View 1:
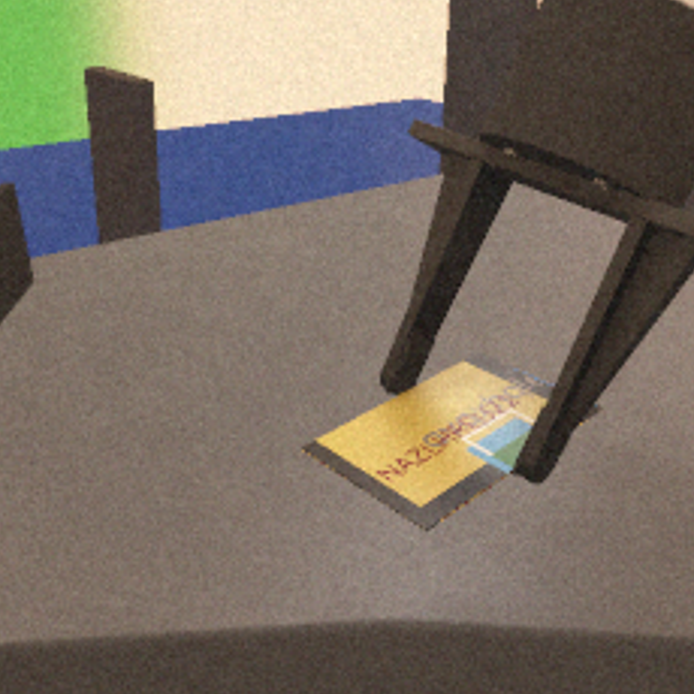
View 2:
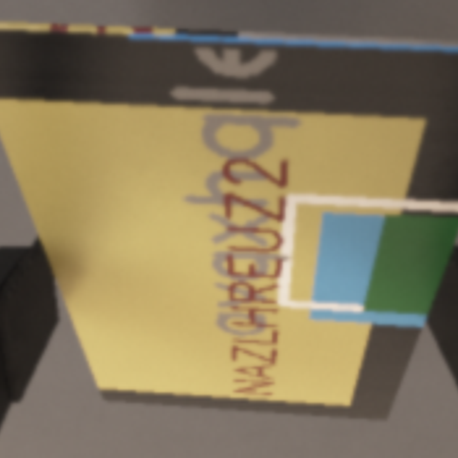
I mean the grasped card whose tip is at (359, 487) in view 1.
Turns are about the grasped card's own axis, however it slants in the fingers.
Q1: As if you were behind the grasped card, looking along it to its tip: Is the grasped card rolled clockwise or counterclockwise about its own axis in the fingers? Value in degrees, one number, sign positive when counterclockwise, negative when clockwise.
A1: -4.7
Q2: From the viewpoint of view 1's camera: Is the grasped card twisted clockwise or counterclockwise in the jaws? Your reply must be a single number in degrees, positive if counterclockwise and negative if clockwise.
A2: 4.7
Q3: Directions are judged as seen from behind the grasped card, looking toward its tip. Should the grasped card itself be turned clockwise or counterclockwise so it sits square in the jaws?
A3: counterclockwise
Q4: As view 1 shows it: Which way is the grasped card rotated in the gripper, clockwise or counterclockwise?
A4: counterclockwise
